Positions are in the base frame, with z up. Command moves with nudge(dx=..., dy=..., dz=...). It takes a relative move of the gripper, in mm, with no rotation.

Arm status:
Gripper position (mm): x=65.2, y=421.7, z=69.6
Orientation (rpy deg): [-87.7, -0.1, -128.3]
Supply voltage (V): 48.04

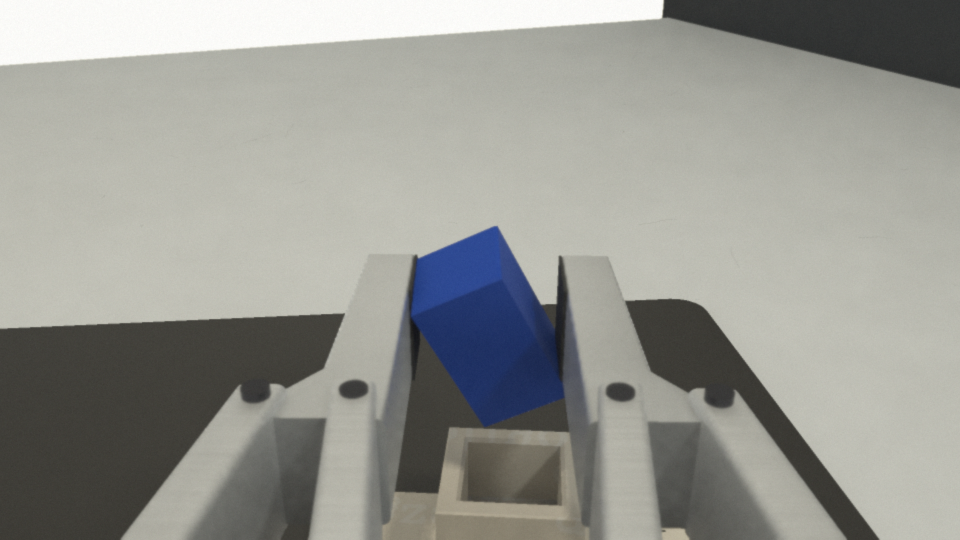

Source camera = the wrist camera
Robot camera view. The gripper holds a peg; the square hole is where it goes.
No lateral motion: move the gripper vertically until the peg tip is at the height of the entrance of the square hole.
nudge(dx=0.0, dy=0.0, dz=-21.9)

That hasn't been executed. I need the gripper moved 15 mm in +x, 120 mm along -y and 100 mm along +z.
nudge(dx=15.0, dy=-120.0, dz=100.0)

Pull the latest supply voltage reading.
48.04 V
